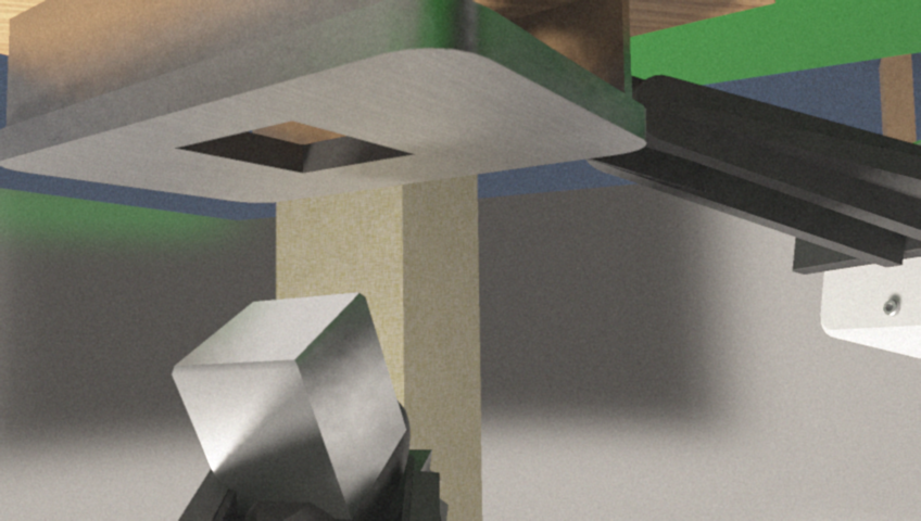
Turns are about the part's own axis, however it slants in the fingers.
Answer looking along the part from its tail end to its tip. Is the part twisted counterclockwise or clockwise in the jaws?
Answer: Counterclockwise
